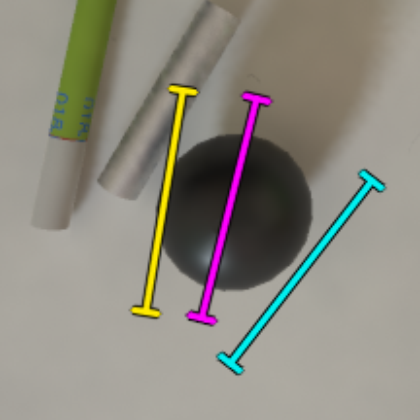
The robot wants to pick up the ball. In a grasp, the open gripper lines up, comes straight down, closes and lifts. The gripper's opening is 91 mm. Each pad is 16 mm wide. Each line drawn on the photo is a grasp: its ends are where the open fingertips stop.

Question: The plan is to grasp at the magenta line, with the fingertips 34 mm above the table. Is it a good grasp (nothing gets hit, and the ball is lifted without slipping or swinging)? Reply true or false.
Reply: true
